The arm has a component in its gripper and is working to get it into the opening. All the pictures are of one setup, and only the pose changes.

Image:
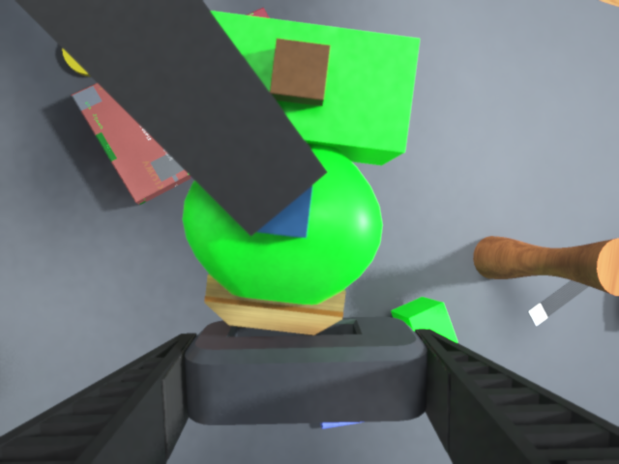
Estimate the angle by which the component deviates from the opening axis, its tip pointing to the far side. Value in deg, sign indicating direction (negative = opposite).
-3

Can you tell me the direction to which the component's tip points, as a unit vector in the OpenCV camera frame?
[-0.12, 0.99, 0.04]

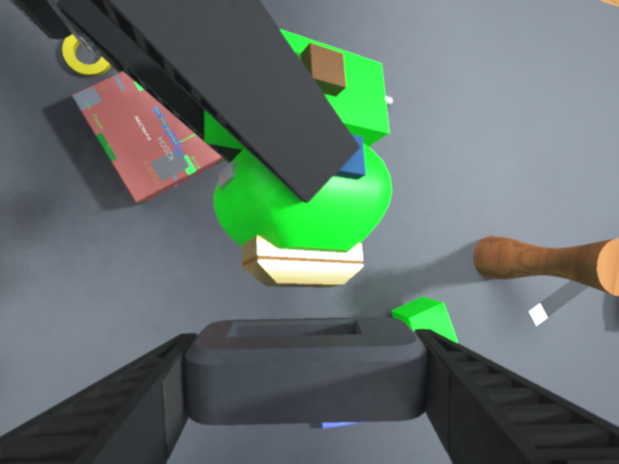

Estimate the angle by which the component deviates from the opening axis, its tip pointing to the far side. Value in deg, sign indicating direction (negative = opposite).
-21

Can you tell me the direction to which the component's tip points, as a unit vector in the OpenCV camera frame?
[0.06, 0.97, -0.25]

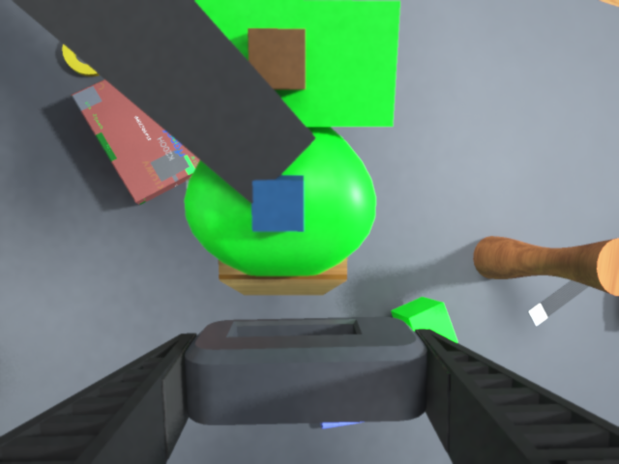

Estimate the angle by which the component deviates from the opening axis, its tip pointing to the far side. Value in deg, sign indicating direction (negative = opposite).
11

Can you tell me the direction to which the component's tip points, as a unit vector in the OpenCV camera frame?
[-0.01, 0.95, 0.30]

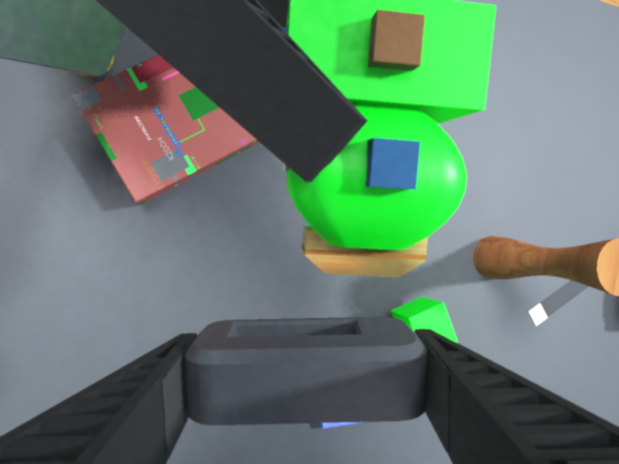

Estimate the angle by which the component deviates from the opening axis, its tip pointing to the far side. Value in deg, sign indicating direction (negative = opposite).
0

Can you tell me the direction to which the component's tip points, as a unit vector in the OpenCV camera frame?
[-0.06, 0.99, 0.12]

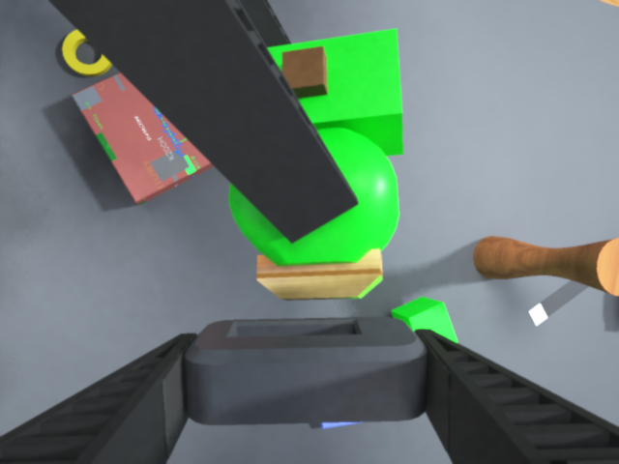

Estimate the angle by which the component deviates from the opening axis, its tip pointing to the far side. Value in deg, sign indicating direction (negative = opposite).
-19

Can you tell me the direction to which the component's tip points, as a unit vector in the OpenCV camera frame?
[0.01, 0.98, -0.22]

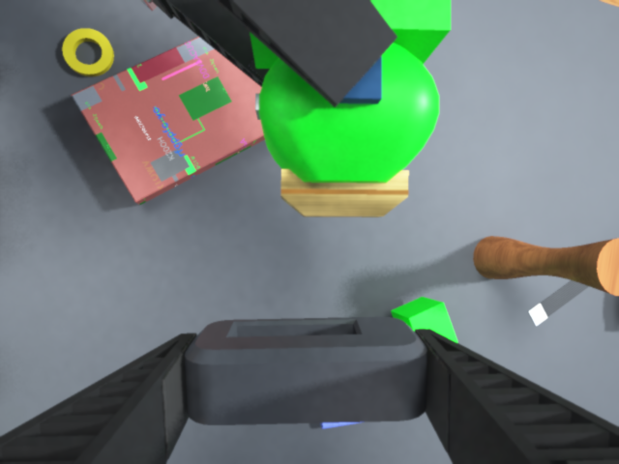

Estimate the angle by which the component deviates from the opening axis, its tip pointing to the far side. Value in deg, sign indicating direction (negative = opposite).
-7

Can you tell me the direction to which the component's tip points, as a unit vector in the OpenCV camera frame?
[0.00, 1.00, -0.01]

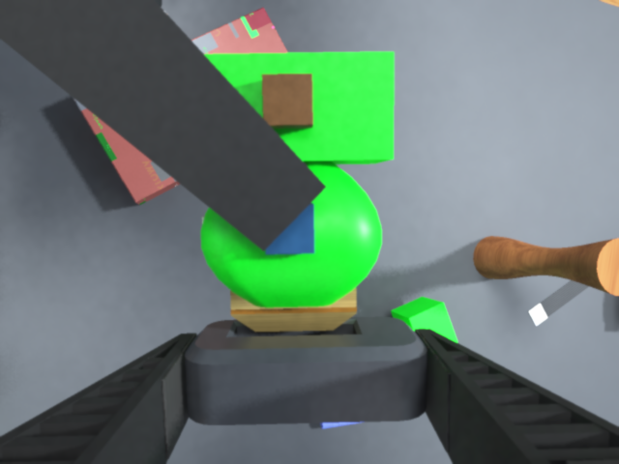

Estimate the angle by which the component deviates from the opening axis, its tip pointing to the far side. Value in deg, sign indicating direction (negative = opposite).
0

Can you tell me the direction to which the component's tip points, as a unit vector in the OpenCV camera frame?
[0.02, 0.99, 0.11]

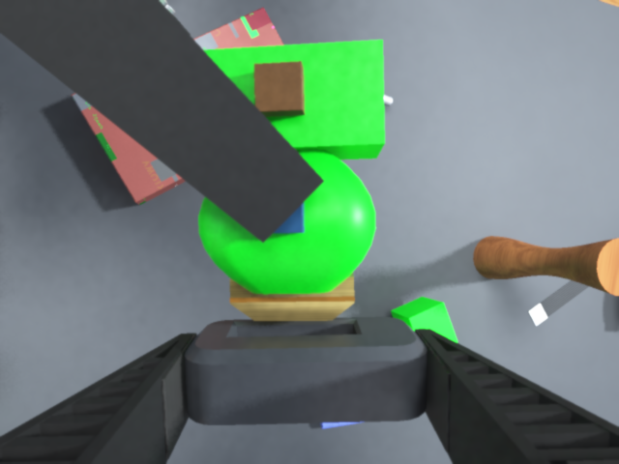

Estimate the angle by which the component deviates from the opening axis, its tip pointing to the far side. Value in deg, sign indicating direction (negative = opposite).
-4

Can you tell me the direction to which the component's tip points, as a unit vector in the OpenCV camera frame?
[0.03, 1.00, 0.03]
